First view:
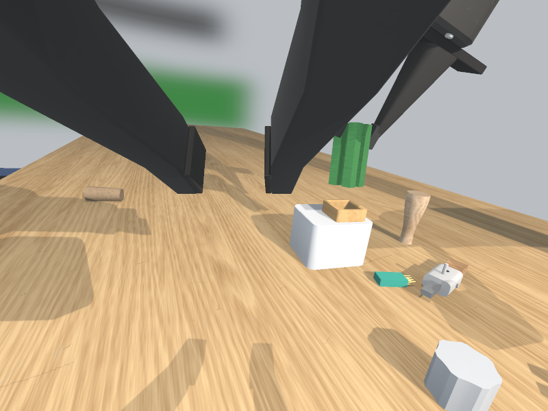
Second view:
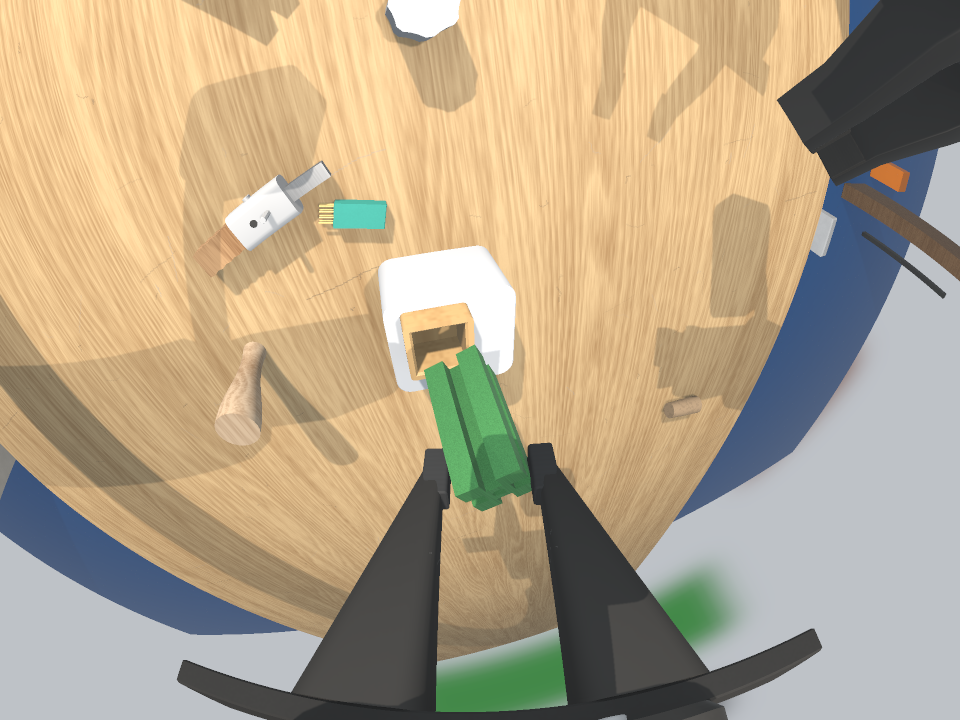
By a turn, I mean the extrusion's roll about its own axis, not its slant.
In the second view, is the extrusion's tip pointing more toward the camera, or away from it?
away
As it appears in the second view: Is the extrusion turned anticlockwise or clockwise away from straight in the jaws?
anticlockwise
